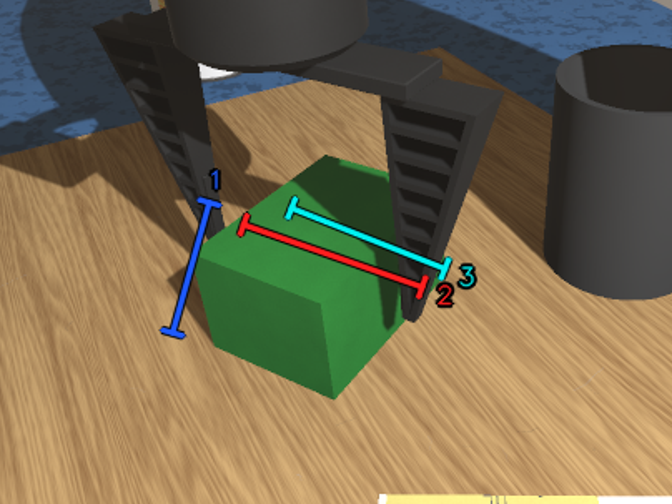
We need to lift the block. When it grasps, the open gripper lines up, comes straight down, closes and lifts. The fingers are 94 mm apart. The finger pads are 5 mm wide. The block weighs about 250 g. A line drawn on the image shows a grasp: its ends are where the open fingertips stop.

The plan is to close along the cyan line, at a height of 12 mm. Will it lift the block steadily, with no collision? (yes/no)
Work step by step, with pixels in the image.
Open fingertips: [291, 208] and [444, 268]
Way in: clear.
The fingers overlap it by 37 mm from their tips.
Width at the pads: 63 mm
Once gripped, the pads press on it about 5° from head-on.
Weight: about 250 g
Center of mass: [329, 266], 39 mm horizontally from the middle of where it's gripped
The pads can hold that.
Answer: yes
